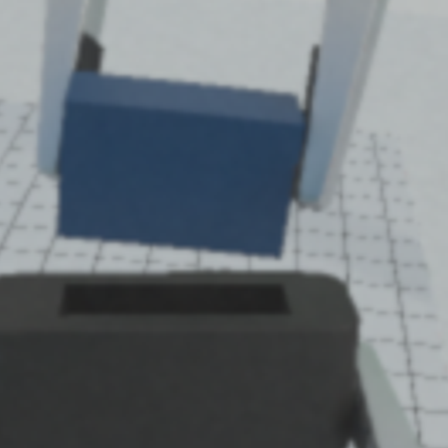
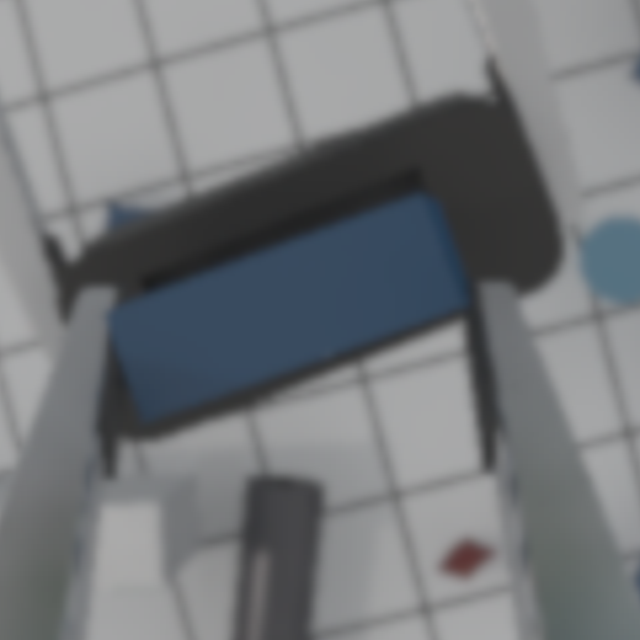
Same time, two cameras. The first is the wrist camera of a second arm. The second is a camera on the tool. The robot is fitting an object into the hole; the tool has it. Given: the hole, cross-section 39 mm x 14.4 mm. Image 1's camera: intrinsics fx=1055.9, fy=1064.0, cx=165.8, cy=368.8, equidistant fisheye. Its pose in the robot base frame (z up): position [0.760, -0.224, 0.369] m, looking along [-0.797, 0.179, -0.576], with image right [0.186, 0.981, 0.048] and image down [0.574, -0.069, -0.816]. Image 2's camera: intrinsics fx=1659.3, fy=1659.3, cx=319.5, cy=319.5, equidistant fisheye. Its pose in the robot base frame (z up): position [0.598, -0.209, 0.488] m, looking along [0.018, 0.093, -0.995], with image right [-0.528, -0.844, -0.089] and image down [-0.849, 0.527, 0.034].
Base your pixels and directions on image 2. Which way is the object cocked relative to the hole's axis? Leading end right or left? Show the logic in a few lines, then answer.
Leading end at [313, 305]
20 mm back along its center line: [286, 308]
If it were straight, that would be at [315, 335]
The difference has a component of 29.3 px left
At about 8.99 px/mm, that's 29.3 / 8.99 = 3.3 mm
Its rear end leans asin(3.3 / 20) = 9° that way, so its leading end points right
Final answer: Right

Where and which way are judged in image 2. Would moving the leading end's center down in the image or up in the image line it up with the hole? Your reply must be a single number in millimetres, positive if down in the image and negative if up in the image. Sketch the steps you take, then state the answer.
Leading end at [313, 305], hole at [298, 272]
Gap along the axis ≈ 11.5 mm
Pushed straight in, it lands at [311, 290]
Its miss has a component of 18.4 px down in the image
Scale that way ≈ 7.61 px/mm
Offset = 18.4 / 7.61 = 2.4 mm
Final answer: -2.4

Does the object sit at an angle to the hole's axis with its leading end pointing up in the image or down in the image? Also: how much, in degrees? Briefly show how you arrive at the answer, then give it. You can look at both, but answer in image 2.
Leading end at [313, 305]
20 mm back along its center line: [286, 308]
If it were straight, that would be at [315, 335]
The difference has a component of 25.6 px up in the image
At about 8.85 px/mm, that's 25.6 / 8.85 = 2.9 mm
Its rear end leans asin(2.9 / 20) = 8° that way, so its leading end points down in the image
Final answer: Down, 8 degrees

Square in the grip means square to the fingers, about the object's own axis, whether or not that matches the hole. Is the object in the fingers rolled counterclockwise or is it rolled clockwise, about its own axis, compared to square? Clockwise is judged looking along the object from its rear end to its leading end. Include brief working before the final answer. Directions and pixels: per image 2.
Across its leading end, its midline runs from [295, 255] to [331, 355]
Square in the fingers, that would run from [312, 252] to [313, 358]
So it's rolled about 19° counterclockwise
Final answer: Counterclockwise

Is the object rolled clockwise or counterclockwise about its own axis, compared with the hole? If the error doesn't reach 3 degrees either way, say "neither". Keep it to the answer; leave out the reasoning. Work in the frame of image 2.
neither

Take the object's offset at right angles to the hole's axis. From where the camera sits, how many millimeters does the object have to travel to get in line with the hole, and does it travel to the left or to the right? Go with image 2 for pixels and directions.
1.8 mm, to the left
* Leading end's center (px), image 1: [169, 229]
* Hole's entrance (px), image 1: [174, 298]
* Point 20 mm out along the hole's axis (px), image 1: [174, 185]
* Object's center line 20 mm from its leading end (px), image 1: [182, 121]
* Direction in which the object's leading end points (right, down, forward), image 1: [-0.10, 0.80, 0.60]
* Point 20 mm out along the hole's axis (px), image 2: [299, 297]
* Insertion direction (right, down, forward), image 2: [-0.02, -0.17, 0.98]
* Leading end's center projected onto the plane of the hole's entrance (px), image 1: [169, 292]

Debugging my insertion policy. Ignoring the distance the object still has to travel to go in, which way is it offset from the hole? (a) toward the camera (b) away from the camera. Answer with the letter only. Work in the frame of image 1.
b
